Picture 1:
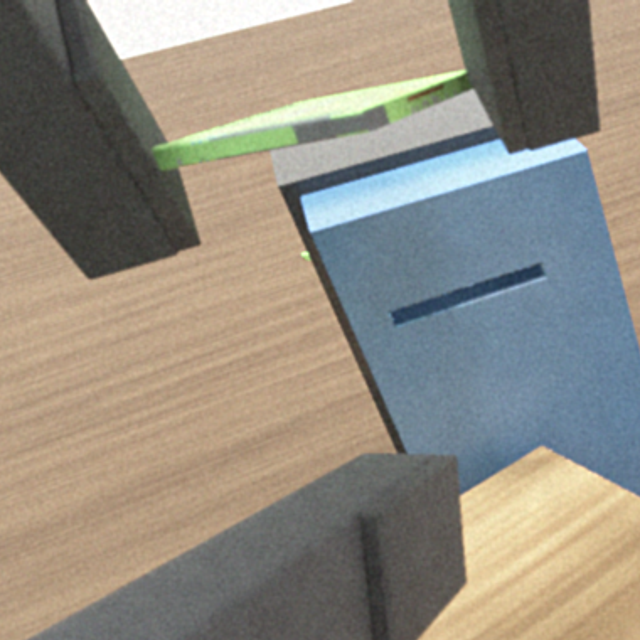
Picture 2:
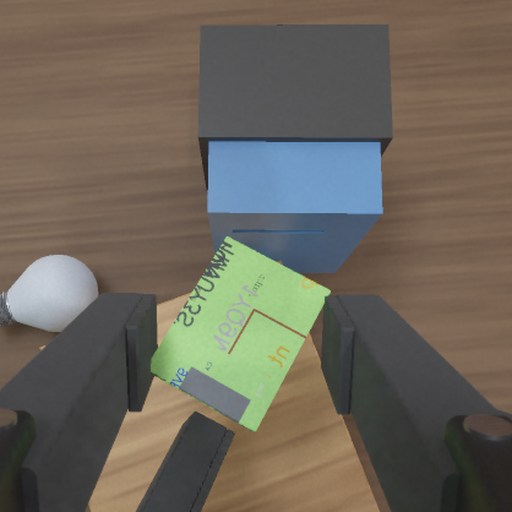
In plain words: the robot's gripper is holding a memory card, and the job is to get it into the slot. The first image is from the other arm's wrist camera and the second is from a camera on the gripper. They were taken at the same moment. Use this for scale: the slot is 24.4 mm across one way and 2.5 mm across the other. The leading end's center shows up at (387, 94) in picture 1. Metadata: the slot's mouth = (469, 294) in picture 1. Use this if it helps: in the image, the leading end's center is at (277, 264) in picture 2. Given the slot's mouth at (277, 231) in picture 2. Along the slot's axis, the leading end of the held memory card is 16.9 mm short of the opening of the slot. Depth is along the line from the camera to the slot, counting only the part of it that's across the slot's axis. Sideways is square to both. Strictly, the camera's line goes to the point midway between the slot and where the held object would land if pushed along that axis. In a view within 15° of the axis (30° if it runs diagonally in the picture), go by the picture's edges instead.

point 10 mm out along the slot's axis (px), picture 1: (483, 317)
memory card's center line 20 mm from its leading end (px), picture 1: (311, 121)
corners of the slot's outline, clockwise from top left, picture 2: (232, 230), (323, 230), (322, 233), (232, 232)
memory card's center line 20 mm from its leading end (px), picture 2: (230, 347)
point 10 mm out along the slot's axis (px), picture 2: (277, 267)
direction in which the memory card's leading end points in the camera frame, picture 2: [0.49, -0.82, 0.29]
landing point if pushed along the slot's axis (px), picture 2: (277, 185)
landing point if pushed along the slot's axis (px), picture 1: (370, 69)

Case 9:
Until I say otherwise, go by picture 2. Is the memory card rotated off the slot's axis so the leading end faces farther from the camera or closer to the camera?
farther

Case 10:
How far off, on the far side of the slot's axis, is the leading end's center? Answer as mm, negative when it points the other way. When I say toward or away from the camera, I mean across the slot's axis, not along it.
-35.6

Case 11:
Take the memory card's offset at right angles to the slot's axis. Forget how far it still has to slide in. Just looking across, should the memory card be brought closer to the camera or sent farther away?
farther away

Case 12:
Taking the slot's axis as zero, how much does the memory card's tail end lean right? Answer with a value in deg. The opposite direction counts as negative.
-28

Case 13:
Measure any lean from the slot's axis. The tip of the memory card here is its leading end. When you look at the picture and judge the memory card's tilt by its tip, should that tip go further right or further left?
The tip should go further left.

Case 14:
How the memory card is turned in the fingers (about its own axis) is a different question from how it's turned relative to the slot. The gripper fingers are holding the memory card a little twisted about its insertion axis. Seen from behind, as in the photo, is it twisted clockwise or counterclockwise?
Clockwise

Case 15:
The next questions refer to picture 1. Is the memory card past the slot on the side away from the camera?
No

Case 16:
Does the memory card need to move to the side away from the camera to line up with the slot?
Yes
